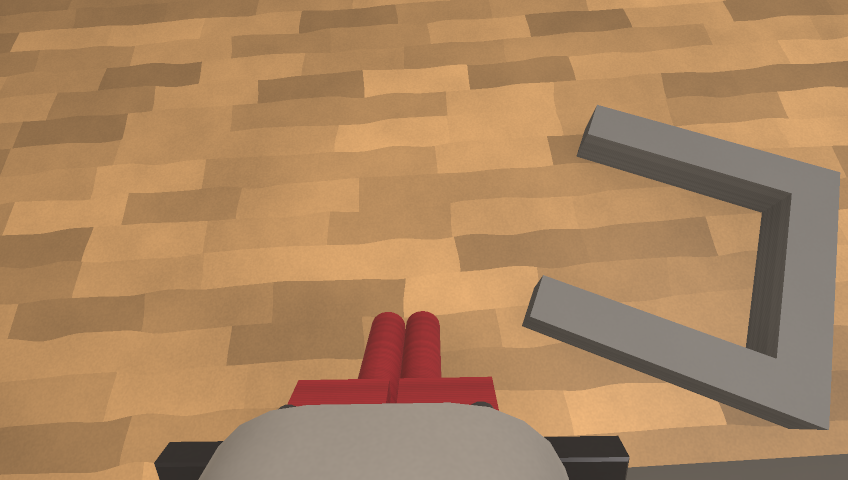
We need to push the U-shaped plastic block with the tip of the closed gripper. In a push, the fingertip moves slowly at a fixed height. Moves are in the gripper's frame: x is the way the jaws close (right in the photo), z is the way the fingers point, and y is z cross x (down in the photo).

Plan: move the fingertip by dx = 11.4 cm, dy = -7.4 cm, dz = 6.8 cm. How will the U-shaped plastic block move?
It slides, and turns clockwise by about 40° (seen from above).

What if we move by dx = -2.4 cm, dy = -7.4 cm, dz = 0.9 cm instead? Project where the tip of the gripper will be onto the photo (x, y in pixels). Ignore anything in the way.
[310, 96]

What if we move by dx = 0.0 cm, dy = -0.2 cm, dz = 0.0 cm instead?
[406, 339]

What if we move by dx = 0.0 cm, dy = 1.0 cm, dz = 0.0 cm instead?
[408, 372]

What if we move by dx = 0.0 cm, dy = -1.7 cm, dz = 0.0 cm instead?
[404, 295]
